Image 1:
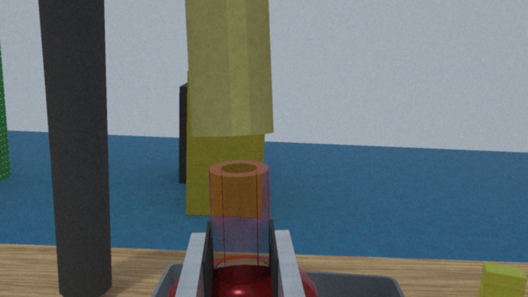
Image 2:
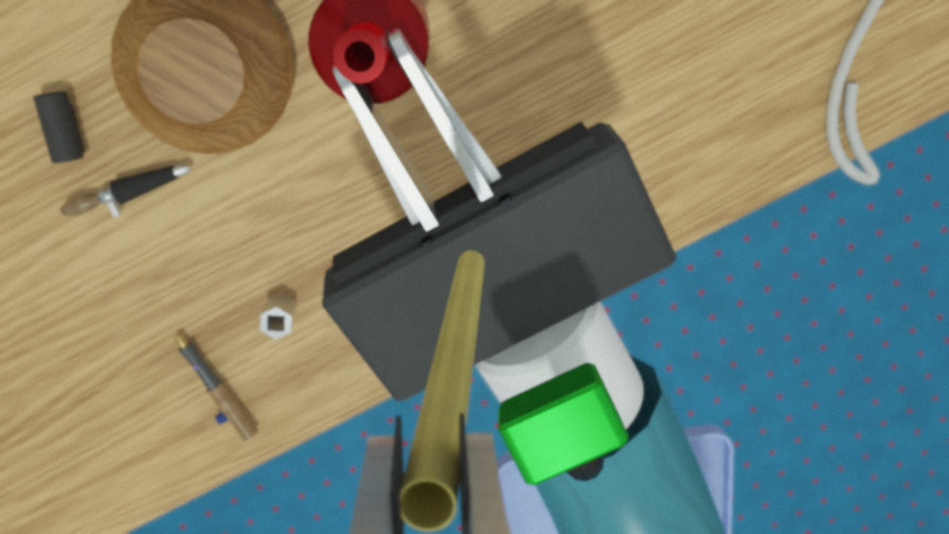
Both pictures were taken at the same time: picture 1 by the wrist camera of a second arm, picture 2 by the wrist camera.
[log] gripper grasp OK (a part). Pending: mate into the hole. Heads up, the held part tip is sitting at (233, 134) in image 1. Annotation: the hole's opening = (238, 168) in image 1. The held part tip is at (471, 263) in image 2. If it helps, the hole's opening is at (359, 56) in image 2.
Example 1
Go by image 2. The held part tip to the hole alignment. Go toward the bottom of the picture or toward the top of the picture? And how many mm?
Up, 63 mm

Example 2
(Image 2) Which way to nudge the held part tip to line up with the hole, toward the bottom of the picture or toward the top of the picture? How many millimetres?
Up, 63 mm

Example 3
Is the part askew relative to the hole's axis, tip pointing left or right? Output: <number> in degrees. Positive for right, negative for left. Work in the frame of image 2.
+5

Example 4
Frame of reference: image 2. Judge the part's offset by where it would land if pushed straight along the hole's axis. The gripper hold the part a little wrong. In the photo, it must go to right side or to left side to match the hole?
Left side

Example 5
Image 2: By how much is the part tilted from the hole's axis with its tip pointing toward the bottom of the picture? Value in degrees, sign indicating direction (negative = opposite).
+7

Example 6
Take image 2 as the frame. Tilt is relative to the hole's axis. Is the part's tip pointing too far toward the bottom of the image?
Yes
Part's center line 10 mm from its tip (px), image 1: (228, 38)
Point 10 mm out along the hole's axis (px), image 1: (237, 132)
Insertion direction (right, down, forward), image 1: [0.02, 0.97, 0.22]
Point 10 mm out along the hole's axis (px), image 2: (356, 60)
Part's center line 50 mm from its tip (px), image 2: (462, 309)
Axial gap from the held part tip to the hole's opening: 24 mm
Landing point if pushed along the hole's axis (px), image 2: (468, 238)

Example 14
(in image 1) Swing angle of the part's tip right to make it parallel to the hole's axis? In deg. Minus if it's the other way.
-1
